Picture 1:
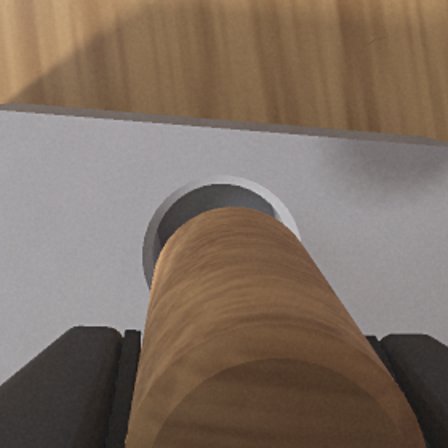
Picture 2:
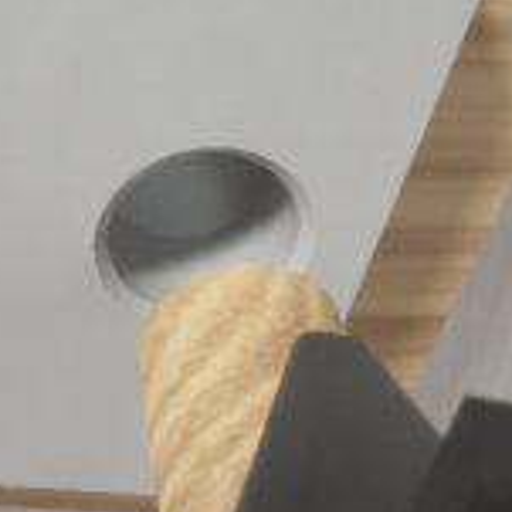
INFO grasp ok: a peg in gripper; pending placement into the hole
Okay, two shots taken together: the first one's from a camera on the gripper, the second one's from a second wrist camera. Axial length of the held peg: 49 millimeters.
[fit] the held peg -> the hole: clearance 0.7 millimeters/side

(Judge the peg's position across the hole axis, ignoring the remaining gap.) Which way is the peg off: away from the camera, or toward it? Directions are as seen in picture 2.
away
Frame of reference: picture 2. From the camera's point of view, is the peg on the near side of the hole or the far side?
The far side.
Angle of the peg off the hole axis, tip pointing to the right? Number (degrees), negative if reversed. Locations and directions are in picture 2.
0
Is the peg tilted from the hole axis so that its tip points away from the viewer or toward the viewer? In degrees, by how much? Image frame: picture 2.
0 degrees
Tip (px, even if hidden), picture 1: [233, 284]
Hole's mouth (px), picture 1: [222, 256]
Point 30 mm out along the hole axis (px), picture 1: [234, 318]
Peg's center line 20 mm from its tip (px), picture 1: [244, 339]
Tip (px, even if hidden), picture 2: [238, 338]
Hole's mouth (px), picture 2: [206, 244]
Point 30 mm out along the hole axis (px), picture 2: [241, 388]
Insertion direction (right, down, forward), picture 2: [-0.19, -0.68, 0.70]
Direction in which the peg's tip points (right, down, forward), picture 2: [-0.19, -0.68, 0.70]
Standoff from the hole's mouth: 2.00 cm
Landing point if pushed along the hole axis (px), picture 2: [215, 248]
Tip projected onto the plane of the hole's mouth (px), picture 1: [225, 249]
